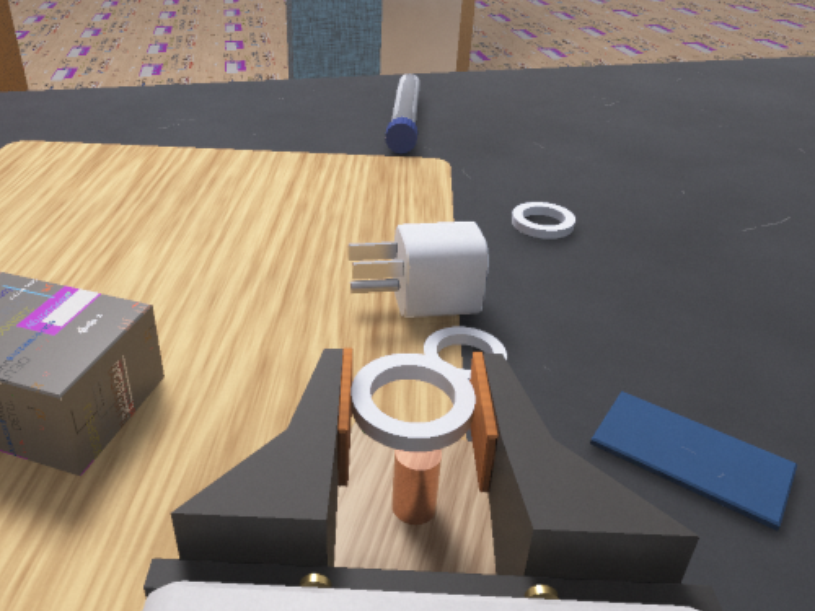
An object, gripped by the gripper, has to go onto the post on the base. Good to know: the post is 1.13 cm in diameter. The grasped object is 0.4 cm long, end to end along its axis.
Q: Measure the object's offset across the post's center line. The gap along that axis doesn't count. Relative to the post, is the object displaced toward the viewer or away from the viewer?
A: Toward the viewer
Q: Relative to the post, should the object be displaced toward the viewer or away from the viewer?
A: Away from the viewer
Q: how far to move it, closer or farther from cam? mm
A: farther, 5 mm
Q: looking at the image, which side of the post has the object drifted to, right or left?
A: left
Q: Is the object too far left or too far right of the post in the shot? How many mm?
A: Left, 2 mm
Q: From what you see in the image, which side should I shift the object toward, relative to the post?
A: The right
